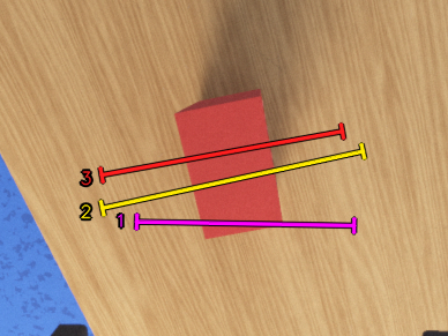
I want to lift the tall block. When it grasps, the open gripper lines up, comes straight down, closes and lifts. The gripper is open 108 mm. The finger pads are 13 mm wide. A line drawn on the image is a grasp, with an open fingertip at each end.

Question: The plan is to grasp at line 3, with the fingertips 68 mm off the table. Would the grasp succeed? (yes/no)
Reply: yes
